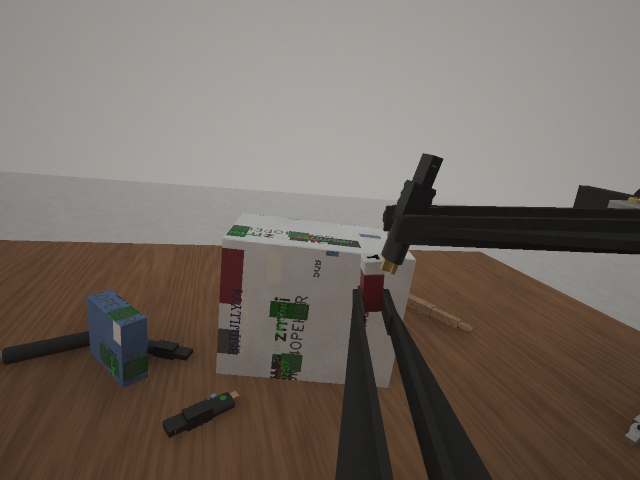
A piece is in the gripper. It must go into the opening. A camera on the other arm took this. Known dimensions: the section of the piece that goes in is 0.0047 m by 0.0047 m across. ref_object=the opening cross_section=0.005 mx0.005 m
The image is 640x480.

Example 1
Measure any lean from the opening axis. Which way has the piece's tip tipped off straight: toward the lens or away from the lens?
Toward the lens, by 7°.
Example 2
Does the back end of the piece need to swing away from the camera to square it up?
No
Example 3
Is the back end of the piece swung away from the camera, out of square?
Yes
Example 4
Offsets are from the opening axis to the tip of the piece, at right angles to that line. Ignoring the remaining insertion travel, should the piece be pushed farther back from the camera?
Yes.
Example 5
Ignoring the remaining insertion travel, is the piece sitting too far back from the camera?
No.
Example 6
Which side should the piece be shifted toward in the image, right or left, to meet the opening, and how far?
Left, 5.5 mm
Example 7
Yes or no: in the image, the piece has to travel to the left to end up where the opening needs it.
Yes
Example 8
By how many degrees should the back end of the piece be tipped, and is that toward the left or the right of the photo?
17°, toward the left.
